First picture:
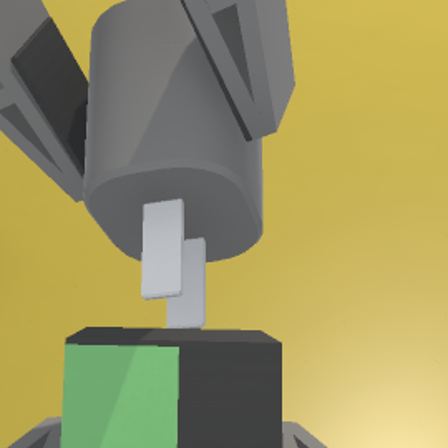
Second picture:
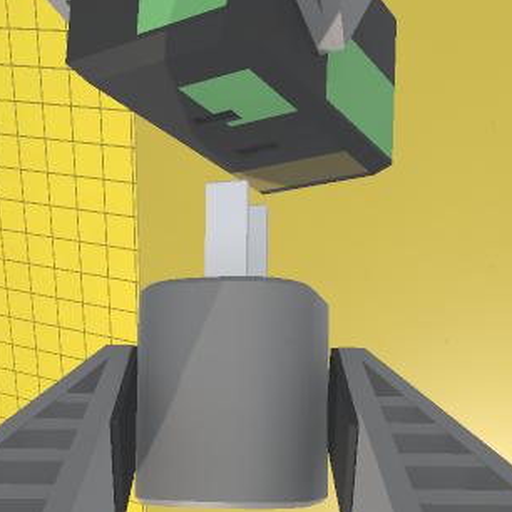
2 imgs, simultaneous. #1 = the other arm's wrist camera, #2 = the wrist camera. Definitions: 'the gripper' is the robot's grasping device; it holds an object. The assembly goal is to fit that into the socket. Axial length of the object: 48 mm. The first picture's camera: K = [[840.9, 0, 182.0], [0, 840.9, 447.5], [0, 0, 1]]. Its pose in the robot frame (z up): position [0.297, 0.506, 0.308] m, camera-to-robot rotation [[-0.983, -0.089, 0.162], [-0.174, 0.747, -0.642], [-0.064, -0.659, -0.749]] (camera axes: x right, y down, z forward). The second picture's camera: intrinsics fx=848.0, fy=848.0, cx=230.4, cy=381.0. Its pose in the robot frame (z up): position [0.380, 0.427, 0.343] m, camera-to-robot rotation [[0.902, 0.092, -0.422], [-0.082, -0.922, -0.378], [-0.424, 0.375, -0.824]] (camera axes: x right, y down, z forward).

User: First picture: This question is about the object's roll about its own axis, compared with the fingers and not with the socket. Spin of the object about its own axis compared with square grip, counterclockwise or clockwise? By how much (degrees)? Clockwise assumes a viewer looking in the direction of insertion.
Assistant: Counterclockwise, 15°
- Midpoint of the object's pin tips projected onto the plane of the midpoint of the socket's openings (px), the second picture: (242, 131)
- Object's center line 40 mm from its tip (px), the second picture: (235, 450)

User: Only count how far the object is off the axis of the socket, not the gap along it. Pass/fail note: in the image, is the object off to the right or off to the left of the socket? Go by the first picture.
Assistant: Off to the left

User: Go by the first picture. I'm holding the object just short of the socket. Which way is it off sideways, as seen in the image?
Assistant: Left.
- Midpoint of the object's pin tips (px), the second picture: (238, 193)

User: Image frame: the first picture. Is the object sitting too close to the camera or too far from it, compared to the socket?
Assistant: Too close

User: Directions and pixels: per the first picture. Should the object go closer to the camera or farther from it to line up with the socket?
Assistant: Farther
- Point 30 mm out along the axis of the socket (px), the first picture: (186, 201)
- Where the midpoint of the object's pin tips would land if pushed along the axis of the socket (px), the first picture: (173, 376)
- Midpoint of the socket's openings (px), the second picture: (237, 135)

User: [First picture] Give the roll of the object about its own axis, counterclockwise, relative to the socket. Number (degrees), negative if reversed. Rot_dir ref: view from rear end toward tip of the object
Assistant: -18

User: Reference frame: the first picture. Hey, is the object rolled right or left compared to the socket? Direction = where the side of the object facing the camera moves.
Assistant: Left
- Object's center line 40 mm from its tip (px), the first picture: (178, 97)
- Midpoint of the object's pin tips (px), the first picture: (174, 313)

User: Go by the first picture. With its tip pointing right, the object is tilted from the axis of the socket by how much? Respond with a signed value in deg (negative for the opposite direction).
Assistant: 0
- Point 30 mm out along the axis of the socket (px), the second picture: (226, 318)

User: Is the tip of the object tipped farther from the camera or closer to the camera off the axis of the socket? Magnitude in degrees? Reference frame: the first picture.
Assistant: Closer, 4°

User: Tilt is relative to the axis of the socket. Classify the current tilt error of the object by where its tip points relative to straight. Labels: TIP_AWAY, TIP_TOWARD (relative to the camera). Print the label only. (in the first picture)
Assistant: TIP_TOWARD
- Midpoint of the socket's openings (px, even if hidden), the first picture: (183, 377)
